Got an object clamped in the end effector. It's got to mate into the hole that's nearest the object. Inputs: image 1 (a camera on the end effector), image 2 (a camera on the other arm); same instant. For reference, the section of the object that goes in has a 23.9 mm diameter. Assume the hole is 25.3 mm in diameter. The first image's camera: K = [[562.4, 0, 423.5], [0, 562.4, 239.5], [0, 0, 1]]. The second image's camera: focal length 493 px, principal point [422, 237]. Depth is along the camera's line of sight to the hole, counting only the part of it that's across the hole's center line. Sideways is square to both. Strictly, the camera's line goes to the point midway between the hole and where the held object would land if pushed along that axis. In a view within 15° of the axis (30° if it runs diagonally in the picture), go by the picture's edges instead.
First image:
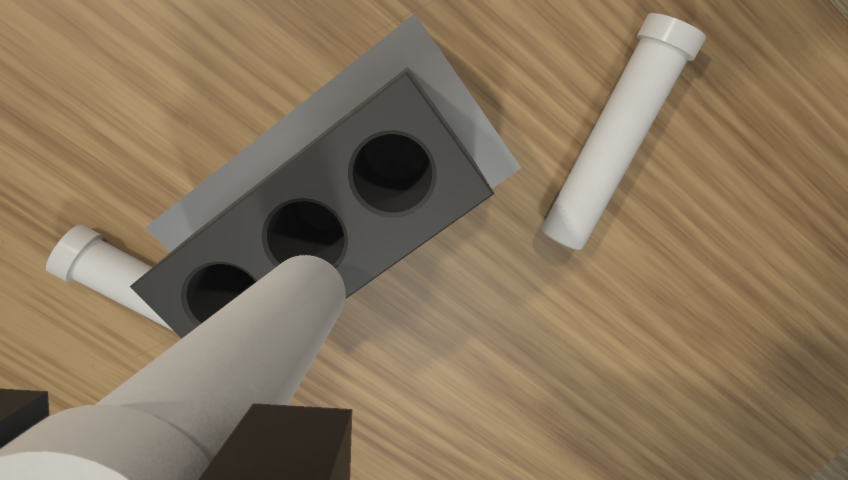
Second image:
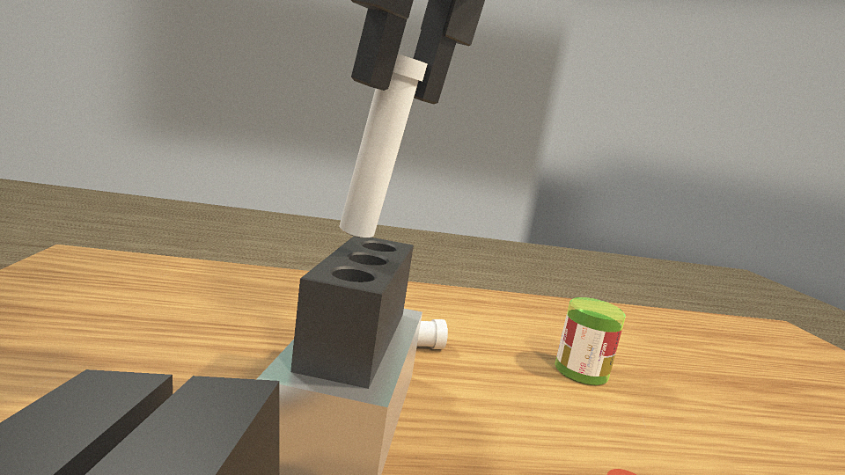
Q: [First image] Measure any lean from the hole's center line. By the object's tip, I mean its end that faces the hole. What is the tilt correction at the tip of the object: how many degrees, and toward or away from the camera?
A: 6° toward the camera
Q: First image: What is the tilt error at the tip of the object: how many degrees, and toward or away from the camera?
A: 6° away from the camera
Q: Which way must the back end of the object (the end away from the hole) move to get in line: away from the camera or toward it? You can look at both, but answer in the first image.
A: Away from the camera
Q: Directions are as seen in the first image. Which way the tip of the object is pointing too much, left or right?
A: It points too much to the right.
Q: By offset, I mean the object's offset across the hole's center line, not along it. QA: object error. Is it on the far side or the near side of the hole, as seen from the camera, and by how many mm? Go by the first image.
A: Far side, 9.4 mm
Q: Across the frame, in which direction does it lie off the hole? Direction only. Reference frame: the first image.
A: right
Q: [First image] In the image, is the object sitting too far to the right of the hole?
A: Yes
